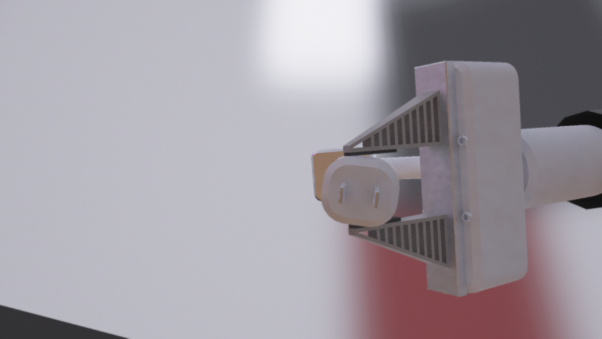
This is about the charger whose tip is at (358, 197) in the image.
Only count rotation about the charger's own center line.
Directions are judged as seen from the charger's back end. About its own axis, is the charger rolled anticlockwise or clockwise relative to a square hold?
Anticlockwise
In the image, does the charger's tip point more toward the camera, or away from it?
Toward
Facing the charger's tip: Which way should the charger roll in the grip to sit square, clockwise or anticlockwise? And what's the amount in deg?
11 degrees anticlockwise
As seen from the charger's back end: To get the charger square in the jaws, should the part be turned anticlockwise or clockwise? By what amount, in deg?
11 degrees clockwise
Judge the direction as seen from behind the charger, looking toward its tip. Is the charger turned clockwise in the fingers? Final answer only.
No
